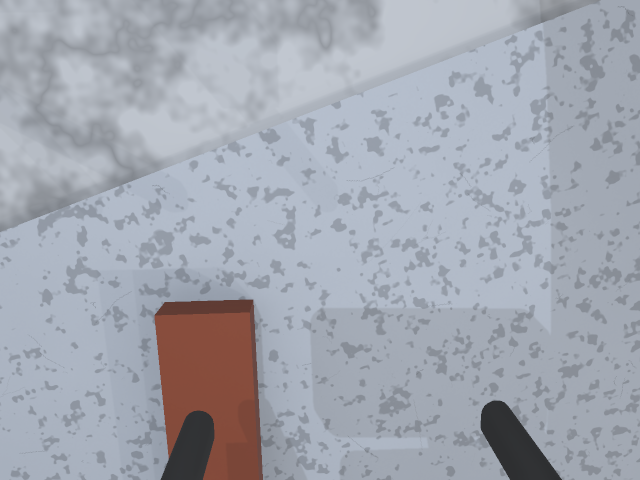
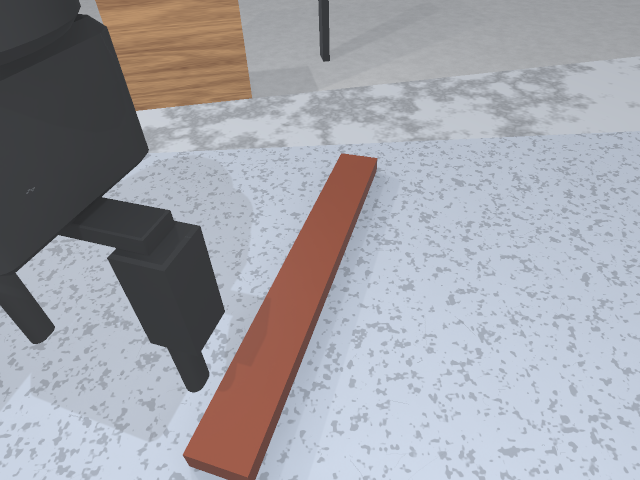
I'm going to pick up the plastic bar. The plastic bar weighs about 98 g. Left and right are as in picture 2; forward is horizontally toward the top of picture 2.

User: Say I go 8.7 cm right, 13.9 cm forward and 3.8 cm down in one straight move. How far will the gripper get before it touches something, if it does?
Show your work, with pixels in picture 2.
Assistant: Path of the gripper's tip: [117, 357] to [324, 213]
Height above the table: 5.4 cm to 1.6 cm
Nothing is in the way.
Answer: All the way
